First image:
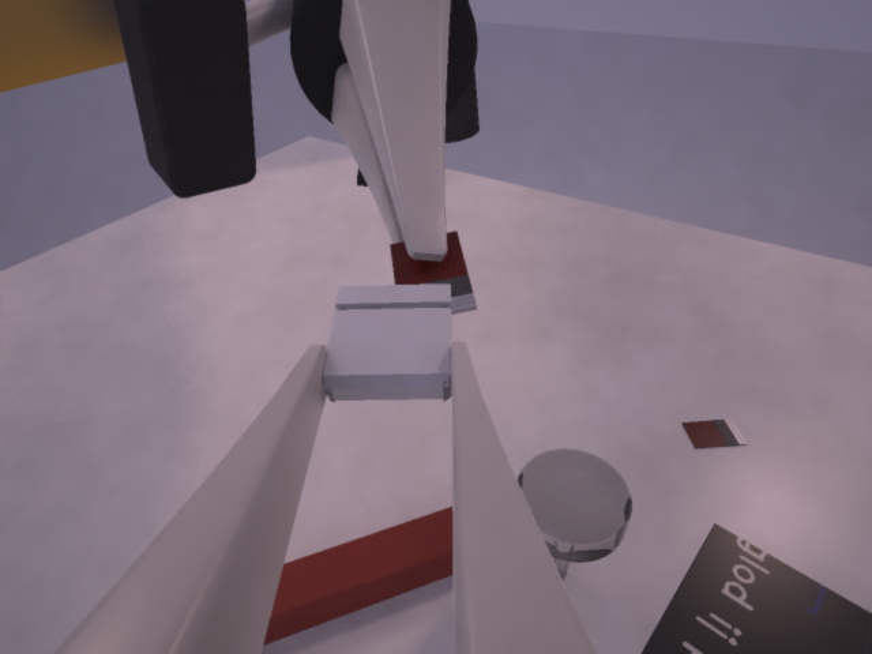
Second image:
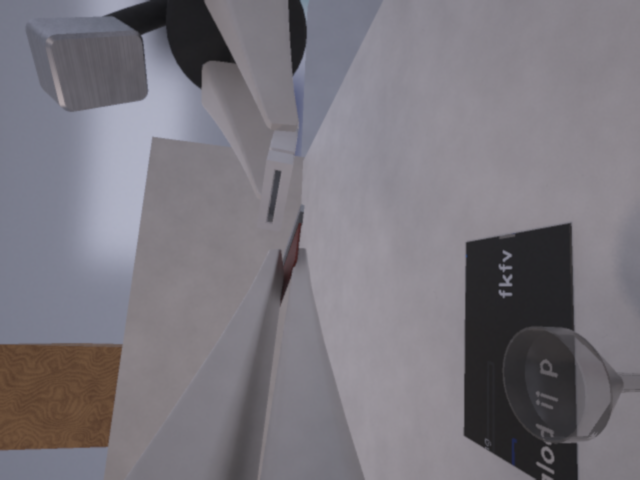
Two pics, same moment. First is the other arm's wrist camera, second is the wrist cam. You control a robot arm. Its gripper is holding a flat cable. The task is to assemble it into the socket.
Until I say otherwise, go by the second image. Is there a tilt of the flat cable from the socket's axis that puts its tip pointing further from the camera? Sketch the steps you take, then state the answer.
If it were straight, the flat cable would be seen about 39° from end-on
It's seen about 31° from end-on
Its tail end leans 39 - 31 = 8° nearer to the camera, so its tip points further from the camera
Answer: Yes
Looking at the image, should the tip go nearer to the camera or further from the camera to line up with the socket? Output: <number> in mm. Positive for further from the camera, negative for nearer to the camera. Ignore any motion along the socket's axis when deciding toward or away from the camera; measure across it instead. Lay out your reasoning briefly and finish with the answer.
The second image: tip at (294, 229), socket at (273, 198)
The first image: tip at (438, 315), socket at (395, 297)
Let g be the gap along the axis, d the offset away from the second image's camera, and s the offset to the right in the second image
s ≈ 6.8 mm
In the second image it looks 7.5 mm out along the axis: 0.58 g + 0.81 d - 0.04 s = 7.5
In the first image it looks 9.3 mm across the axis (right is positive): 0.99 d + 0.12 s = 9.3
Solving: g = 1.4 mm, d = 8.6 mm
Answer: -8.6
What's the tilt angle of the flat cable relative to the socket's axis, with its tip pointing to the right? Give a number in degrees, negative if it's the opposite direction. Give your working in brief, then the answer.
Tip at (294, 229)
20 mm back along its center line: (287, 272)
If it were straight, that would be at (287, 281)
The difference has a component of 1.5 px to the left
At about 4.16 px/mm, that's 1.5 / 4.16 = 0.4 mm
Its tail end leans asin(0.4 / 20) = 1° that way, so its tip points to the right
Answer: 1
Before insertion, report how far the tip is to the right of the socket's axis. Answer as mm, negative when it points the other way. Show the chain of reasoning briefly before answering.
Tip at (294, 229), socket at (273, 198)
Gap along the axis ≈ 1.4 mm
Pushed straight in, it lands at (294, 226)
Its miss has a component of 24.7 px to the right
Scale that way ≈ 3.65 px/mm
Offset = 24.7 / 3.65 = 6.8 mm
Answer: 6.8
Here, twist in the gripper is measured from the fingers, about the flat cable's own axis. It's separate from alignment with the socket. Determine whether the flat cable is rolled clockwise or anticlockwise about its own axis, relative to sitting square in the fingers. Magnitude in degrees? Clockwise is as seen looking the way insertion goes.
22 degrees clockwise
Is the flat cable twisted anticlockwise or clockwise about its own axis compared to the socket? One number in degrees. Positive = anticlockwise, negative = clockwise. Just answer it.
-6
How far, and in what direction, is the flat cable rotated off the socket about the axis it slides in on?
6 degrees clockwise
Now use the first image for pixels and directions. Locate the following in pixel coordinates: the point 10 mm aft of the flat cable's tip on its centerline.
(432, 283)
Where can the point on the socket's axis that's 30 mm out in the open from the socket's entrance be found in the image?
(403, 210)
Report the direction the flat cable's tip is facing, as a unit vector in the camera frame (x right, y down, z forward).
[0.14, 0.74, -0.66]
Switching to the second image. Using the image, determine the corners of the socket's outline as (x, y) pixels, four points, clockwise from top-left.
(275, 170), (281, 171), (272, 223), (266, 222)
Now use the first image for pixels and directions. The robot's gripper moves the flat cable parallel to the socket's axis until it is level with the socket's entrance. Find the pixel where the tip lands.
(438, 320)
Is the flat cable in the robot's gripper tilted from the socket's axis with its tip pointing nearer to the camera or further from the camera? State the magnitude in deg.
0 degrees
